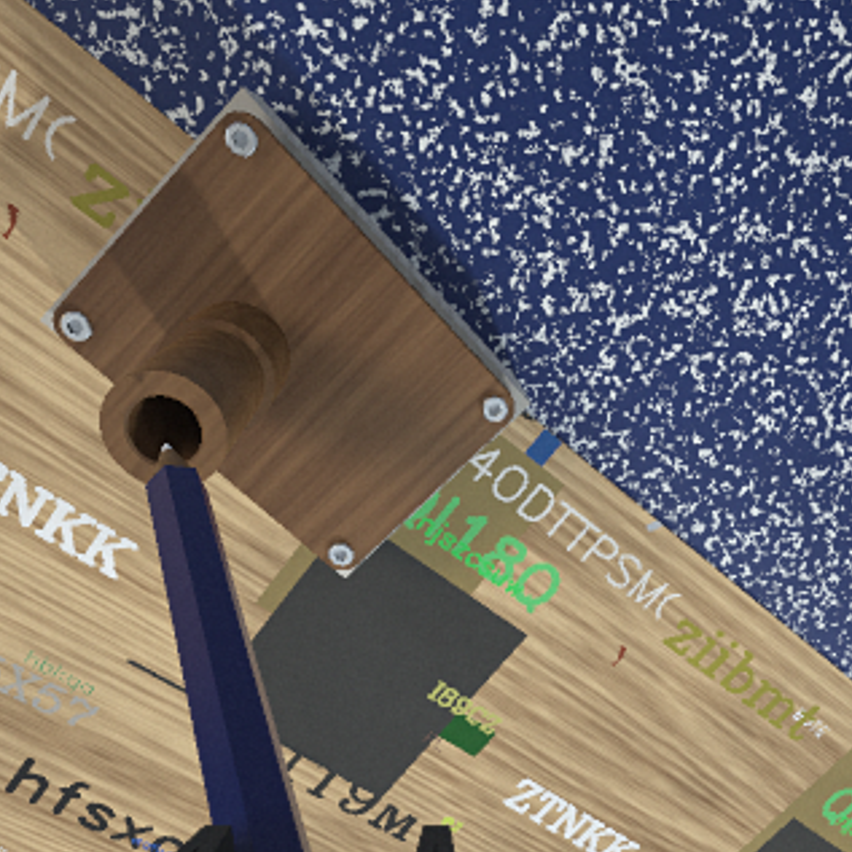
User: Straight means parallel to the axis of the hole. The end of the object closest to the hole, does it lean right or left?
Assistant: It leans left.
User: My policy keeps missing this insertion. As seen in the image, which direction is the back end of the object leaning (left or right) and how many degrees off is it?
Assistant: Right, 17 degrees
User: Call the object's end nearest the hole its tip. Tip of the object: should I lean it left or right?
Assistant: Right.
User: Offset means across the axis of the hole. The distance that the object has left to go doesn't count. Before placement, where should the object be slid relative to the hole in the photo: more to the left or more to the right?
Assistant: It should be slid more to the left.
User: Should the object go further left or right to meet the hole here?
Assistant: left
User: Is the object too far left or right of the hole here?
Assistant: right
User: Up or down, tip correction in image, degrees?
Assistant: Down 14°
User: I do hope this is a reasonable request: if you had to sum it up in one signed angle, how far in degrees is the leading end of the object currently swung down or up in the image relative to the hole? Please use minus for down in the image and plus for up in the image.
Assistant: +14°
